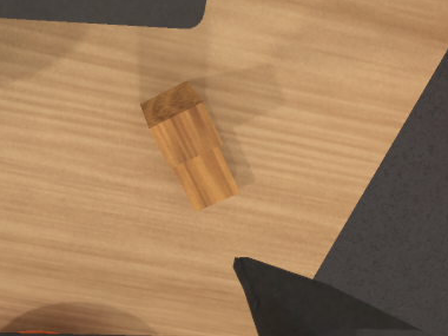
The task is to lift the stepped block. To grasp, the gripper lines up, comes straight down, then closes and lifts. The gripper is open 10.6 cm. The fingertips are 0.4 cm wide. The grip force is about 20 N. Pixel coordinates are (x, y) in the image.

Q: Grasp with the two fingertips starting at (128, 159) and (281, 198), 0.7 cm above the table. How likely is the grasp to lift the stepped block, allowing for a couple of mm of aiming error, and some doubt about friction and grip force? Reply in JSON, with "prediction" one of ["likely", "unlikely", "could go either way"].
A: {"prediction": "could go either way"}
